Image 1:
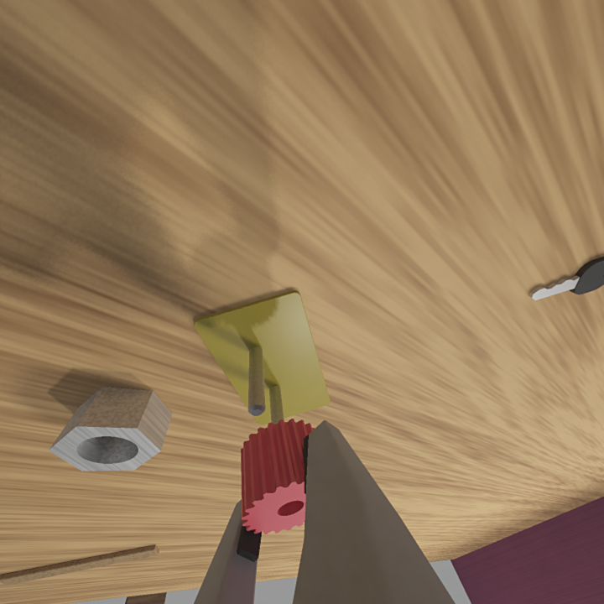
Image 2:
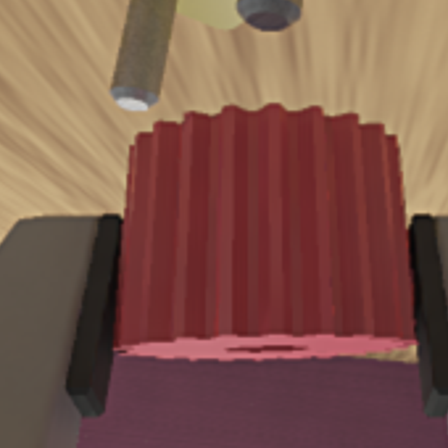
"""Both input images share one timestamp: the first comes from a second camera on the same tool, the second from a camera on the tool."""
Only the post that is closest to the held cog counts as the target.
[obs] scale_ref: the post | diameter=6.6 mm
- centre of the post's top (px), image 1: [256, 412]
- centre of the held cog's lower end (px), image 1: [280, 445]
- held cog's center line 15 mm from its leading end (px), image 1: [288, 493]
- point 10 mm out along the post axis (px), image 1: [257, 439]
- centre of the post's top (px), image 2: [267, 22]
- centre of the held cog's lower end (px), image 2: [265, 153]
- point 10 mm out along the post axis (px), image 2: [255, 117]
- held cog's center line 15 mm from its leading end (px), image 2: [266, 305]
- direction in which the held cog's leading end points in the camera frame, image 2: [-0.02, -0.90, 0.44]
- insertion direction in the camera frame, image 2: [0.10, -0.89, 0.44]
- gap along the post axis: 10.3 mm
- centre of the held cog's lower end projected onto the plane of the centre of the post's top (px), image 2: [276, 64]
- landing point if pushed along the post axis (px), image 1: [277, 418]
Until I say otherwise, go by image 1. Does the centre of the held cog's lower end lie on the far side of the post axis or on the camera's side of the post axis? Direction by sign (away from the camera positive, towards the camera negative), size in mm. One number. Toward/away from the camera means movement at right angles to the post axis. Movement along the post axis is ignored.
5.4
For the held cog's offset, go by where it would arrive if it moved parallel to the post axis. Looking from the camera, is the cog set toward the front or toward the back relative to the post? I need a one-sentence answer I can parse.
It is set toward the back.
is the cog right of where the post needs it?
yes
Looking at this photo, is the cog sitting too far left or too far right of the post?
It's sitting too far right.
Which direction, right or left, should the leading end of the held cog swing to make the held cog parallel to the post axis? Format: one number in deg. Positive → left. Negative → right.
-4
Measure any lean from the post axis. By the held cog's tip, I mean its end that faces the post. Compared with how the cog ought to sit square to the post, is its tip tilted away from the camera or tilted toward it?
Away from the camera
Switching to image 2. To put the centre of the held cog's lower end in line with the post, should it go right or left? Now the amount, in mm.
left, 1.4 mm
